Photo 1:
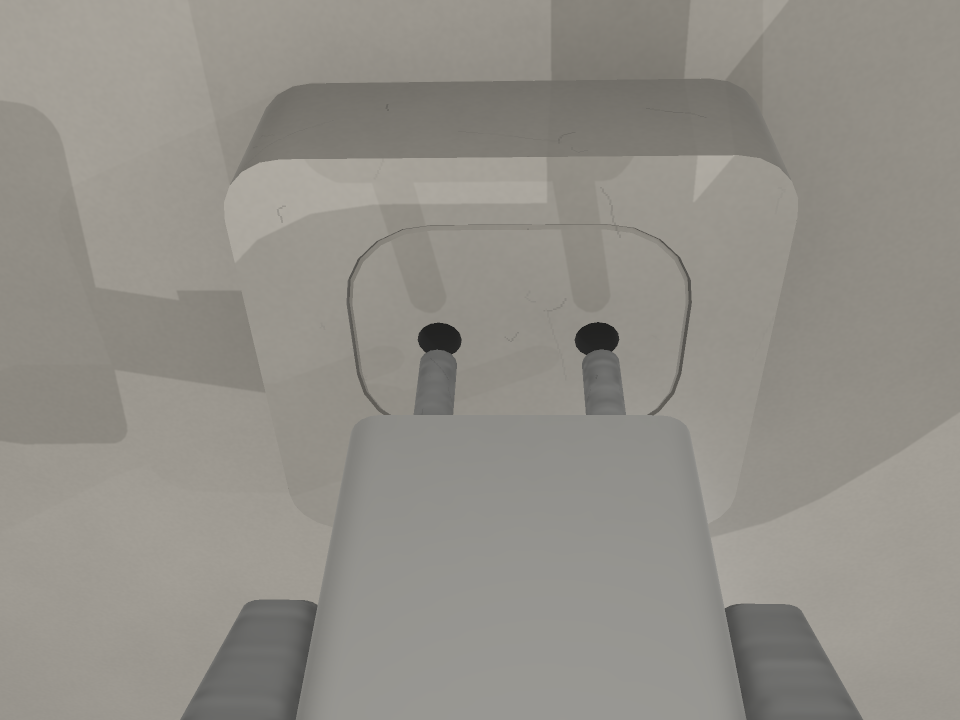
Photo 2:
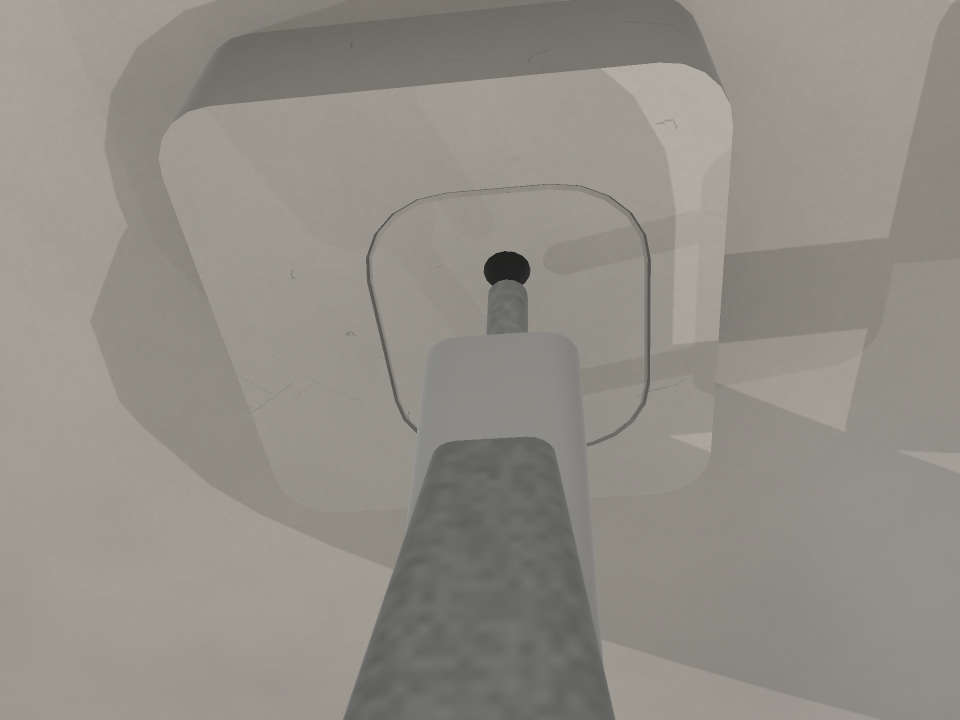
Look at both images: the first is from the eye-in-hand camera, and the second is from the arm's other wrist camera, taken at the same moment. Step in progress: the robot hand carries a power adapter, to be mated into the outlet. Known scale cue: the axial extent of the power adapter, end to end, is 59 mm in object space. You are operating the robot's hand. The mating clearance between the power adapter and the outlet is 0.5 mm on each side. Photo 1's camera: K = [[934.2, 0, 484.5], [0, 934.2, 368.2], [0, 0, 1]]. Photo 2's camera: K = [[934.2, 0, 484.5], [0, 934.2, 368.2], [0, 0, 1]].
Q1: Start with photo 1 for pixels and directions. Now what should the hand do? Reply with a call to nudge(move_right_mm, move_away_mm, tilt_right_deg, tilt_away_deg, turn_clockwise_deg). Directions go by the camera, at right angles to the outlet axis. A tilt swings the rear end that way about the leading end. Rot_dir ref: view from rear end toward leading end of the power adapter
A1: nudge(-0.1, 0.1, 0, 0, 0)
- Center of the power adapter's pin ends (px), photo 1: [519, 361]
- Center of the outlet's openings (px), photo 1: [518, 339]
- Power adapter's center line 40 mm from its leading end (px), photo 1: [519, 665]
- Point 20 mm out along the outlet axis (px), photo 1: [518, 459]
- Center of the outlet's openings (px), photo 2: [514, 335]
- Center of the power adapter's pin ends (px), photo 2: [515, 358]
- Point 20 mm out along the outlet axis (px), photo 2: [514, 455]
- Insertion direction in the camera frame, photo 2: [0.02, -0.65, 0.76]
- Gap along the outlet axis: 4 mm
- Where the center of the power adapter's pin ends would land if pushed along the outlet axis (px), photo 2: [515, 336]
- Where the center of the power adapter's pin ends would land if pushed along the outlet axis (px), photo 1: [519, 339]
